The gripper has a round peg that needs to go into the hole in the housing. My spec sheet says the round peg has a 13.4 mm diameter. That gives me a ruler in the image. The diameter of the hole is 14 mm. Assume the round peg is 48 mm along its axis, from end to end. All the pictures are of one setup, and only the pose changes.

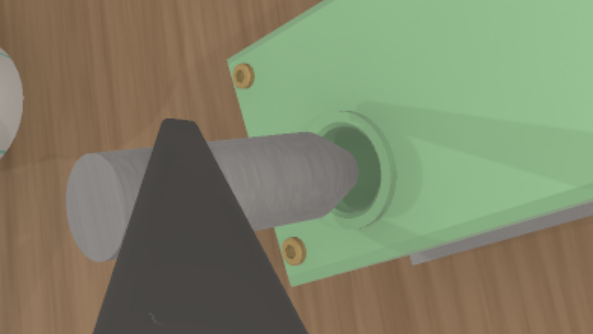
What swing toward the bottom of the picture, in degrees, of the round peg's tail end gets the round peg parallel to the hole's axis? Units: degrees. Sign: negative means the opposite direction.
0

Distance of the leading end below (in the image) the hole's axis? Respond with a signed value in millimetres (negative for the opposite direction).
0.0

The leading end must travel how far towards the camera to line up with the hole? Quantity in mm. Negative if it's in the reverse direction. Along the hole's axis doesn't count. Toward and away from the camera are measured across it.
0.0

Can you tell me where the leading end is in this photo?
(342, 170)

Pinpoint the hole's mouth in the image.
(342, 169)

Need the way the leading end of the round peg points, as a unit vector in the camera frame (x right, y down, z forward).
[0.75, 0.02, 0.66]

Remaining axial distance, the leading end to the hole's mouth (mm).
0.1 mm

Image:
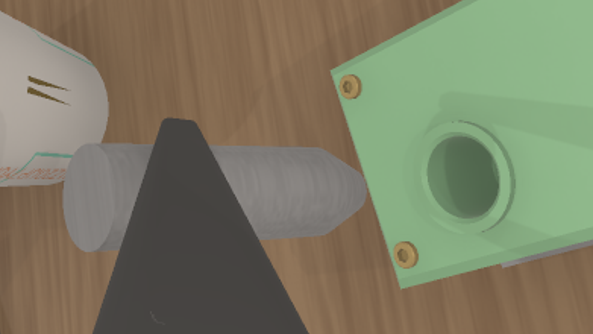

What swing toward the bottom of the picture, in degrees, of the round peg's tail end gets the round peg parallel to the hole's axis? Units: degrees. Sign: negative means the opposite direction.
6

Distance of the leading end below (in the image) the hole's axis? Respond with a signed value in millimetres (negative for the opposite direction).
-1.1

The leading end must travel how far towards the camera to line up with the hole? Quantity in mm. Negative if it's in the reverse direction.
6.3

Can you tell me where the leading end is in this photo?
(350, 190)

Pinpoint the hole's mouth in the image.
(459, 177)

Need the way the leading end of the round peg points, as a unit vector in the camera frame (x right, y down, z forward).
[0.79, 0.10, 0.60]

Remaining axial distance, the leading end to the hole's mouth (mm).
20.9 mm

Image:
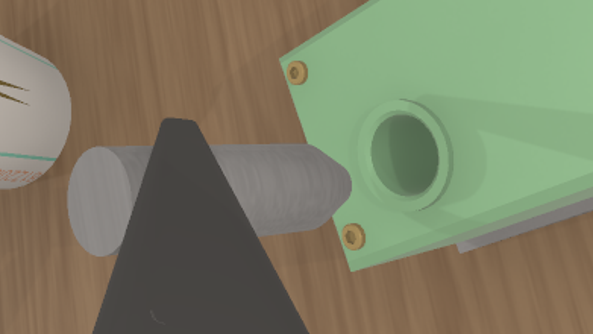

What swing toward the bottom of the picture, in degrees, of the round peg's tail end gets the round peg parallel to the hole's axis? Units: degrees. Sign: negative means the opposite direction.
3

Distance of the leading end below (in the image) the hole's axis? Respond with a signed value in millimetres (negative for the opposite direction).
3.0

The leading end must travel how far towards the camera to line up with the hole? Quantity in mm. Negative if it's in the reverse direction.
3.7

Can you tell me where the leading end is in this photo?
(335, 184)

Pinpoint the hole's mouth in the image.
(400, 155)

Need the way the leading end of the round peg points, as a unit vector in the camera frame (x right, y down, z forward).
[0.72, 0.09, 0.69]

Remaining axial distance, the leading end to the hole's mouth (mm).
13.6 mm

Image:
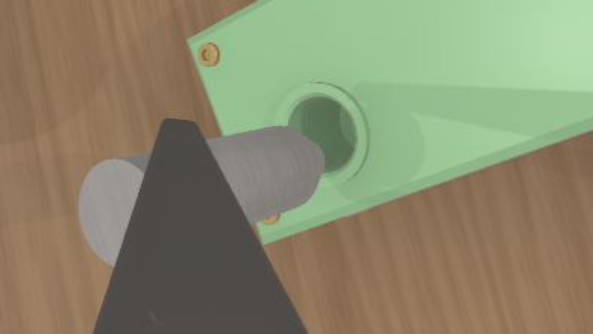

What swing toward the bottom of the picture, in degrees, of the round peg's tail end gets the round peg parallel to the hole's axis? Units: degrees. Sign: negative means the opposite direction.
1

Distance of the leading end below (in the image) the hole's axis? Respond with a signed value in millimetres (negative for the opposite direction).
3.5

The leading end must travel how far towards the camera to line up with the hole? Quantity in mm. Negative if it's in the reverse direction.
-2.3

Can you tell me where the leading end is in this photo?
(307, 160)

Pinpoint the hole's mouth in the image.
(318, 135)

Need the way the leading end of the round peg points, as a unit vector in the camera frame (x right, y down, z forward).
[0.58, -0.01, 0.82]

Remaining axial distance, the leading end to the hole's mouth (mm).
10.3 mm

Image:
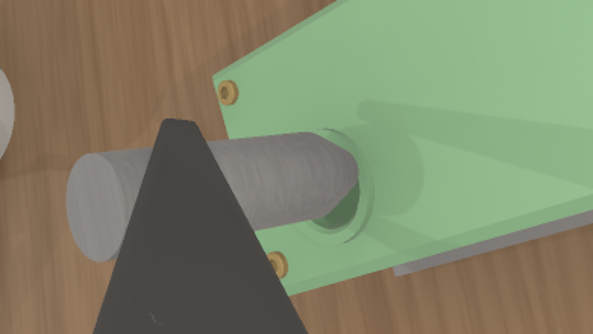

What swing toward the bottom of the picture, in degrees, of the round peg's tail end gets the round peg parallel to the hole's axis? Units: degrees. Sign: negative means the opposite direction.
0

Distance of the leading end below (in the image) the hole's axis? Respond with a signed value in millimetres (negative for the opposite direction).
-2.2

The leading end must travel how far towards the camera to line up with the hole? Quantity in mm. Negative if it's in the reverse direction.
-4.9

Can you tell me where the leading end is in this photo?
(342, 170)

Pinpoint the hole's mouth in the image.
(323, 186)

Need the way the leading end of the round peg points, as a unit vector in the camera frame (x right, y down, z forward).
[0.75, 0.02, 0.66]

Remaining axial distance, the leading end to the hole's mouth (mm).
0.2 mm

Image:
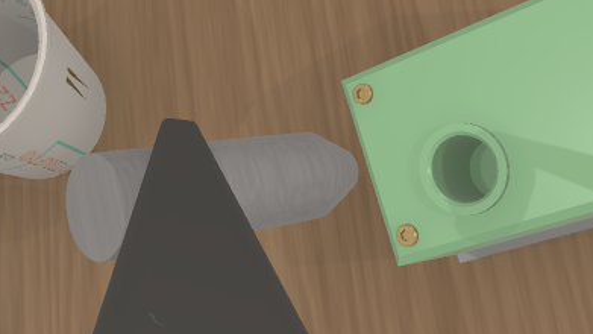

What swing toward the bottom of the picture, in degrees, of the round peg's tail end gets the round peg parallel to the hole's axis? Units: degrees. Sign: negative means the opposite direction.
-5

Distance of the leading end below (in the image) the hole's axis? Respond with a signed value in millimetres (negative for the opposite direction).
0.0

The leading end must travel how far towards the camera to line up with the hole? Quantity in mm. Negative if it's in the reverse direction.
-0.1

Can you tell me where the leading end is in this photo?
(342, 170)

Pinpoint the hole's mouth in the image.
(461, 168)

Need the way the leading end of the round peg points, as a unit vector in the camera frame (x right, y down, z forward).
[0.75, 0.02, 0.66]

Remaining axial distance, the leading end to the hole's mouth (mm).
49.9 mm

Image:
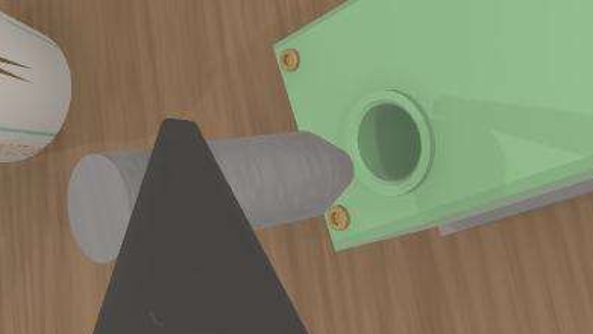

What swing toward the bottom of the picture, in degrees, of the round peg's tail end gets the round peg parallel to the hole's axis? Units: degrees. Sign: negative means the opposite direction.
-1

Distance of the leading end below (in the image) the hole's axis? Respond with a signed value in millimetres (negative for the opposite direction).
3.3

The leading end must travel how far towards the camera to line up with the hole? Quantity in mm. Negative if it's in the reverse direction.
-2.9

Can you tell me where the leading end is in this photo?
(337, 168)

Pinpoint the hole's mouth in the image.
(385, 142)

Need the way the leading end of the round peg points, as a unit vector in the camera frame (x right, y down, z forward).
[0.73, 0.01, 0.68]

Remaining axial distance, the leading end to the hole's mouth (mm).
17.2 mm

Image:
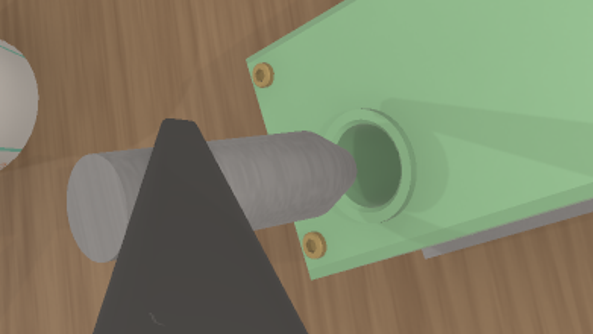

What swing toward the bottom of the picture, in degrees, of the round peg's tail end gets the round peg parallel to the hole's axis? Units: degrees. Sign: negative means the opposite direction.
0

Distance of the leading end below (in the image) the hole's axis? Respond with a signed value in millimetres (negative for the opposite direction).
-0.2

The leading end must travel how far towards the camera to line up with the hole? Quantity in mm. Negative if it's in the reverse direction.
-0.1

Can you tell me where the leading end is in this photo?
(340, 168)

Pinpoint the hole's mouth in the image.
(363, 165)

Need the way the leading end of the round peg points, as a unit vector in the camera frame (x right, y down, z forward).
[0.74, 0.01, 0.67]

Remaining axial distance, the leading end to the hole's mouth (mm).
6.0 mm
